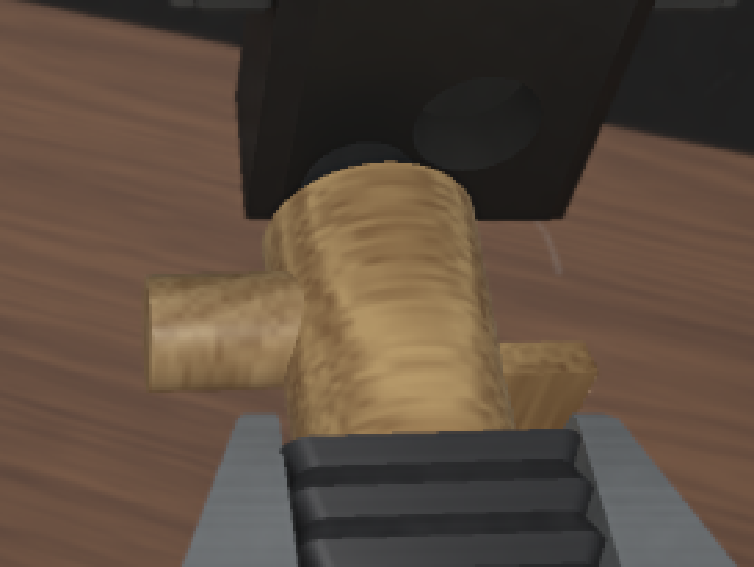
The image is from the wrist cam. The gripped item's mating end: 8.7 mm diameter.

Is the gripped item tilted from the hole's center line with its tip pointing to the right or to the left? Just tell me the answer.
Left

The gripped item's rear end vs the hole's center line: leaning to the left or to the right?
Right

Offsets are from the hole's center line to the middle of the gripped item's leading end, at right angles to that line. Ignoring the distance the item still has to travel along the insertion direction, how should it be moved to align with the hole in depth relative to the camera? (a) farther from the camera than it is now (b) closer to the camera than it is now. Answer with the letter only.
b

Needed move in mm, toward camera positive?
2.8 mm

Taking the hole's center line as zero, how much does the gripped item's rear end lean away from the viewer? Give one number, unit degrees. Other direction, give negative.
1

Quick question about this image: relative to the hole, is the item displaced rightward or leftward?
It's displaced leftward.
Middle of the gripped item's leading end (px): [357, 181]
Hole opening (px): [477, 125]
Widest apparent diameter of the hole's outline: 133 px
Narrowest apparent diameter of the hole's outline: 88 px
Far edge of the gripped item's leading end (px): [364, 216]
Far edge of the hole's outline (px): [481, 168]
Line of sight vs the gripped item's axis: 48°
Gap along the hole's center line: 0.3 mm
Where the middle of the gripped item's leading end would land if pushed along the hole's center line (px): [357, 178]
